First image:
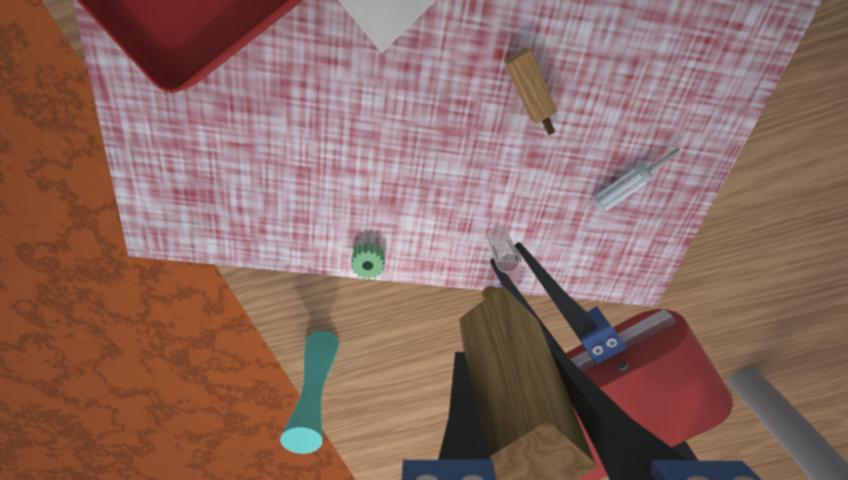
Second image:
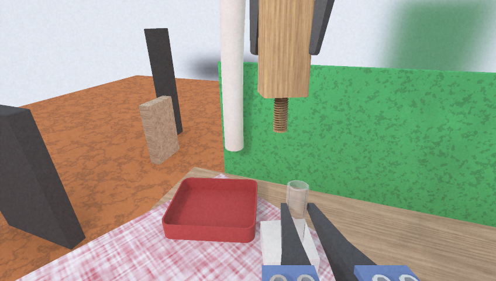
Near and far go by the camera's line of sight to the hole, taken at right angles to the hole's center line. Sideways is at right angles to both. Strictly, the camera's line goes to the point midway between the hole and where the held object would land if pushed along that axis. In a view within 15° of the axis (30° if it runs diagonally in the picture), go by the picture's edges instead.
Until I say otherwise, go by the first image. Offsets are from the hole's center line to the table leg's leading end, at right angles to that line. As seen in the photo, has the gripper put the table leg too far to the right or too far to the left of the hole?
It has put it too far to the left.
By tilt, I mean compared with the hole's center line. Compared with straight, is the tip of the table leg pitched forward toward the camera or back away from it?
The tip is pitched forward toward the camera.
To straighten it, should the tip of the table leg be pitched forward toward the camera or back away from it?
The tip should be pitched back away from the camera.
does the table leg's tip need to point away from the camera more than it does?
yes
